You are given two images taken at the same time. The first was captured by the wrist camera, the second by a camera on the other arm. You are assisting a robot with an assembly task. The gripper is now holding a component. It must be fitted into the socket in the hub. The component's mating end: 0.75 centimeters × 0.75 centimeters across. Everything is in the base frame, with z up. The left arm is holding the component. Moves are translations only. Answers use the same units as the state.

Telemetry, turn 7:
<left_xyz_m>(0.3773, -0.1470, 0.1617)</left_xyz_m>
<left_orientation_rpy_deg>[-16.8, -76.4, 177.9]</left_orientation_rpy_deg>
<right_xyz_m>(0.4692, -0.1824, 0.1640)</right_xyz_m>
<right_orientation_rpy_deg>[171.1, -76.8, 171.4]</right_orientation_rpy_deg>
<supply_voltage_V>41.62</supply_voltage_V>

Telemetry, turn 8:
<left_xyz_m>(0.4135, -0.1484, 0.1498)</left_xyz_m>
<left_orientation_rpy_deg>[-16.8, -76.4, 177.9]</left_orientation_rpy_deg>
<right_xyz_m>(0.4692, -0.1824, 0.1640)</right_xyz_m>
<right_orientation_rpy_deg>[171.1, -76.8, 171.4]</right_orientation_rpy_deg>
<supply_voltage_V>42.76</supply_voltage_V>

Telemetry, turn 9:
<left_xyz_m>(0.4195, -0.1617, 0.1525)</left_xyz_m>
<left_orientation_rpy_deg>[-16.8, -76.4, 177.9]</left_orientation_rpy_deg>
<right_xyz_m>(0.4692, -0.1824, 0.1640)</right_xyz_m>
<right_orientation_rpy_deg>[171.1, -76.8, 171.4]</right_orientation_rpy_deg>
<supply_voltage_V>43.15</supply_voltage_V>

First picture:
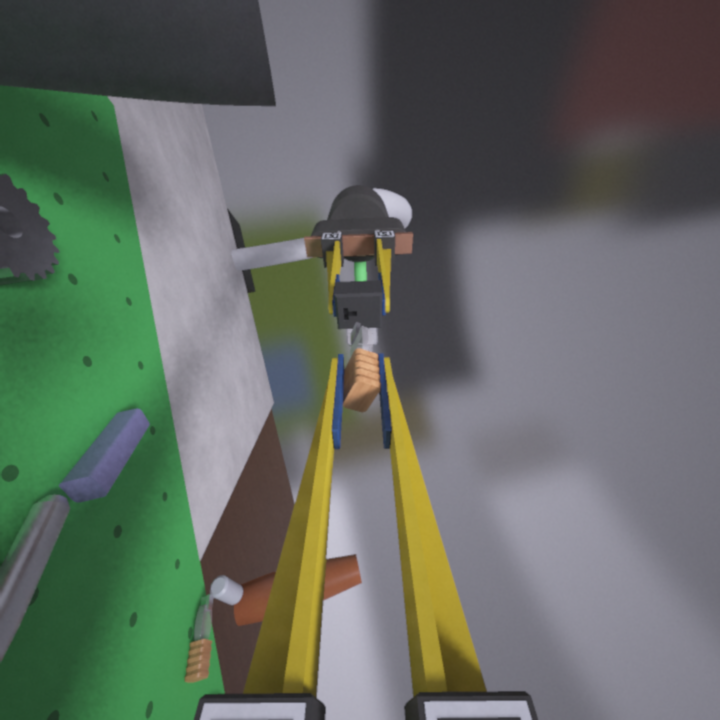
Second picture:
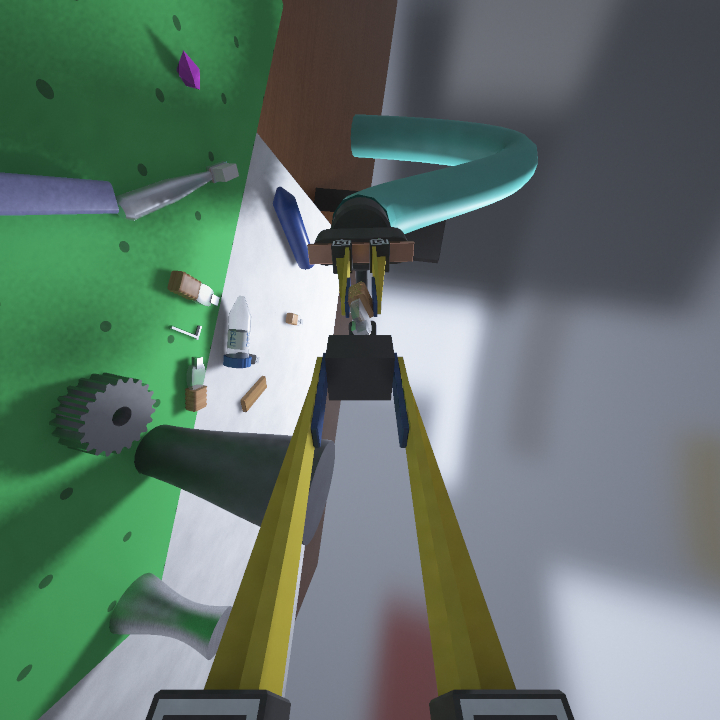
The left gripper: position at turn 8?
(0.4135, -0.1484, 0.1498)
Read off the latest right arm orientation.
[171.1, -76.8, 171.4]
